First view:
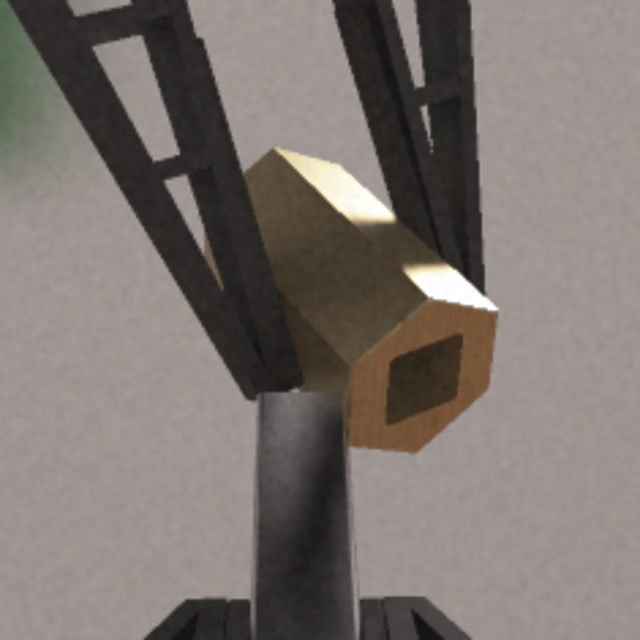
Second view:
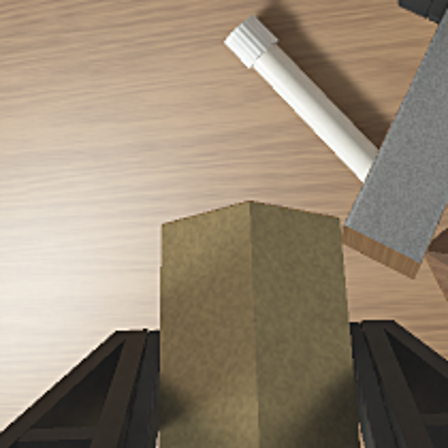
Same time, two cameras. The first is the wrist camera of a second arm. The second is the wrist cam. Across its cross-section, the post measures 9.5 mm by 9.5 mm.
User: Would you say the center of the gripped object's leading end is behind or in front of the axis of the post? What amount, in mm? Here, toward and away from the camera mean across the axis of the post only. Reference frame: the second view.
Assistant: in front, 1.1 mm
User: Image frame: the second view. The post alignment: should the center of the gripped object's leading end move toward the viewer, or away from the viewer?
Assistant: away
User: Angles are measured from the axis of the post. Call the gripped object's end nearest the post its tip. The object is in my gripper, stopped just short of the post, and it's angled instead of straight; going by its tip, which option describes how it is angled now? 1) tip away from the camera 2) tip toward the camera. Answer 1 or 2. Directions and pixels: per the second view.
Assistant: 1
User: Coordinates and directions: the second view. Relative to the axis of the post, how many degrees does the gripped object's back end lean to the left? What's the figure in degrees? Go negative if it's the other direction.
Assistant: -29
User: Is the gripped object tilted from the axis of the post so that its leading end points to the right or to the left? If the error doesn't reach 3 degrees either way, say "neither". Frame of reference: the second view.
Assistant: left
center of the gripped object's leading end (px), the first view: (424, 379)
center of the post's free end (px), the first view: (302, 429)
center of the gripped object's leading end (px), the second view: (251, 238)
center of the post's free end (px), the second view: (379, 252)
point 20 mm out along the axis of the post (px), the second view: (302, 420)
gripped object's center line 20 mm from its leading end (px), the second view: (258, 425)
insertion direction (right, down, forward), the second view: [0.47, -0.79, 0.39]
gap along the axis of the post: 5.7 mm
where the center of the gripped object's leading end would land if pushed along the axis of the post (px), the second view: (273, 194)
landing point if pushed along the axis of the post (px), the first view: (428, 409)
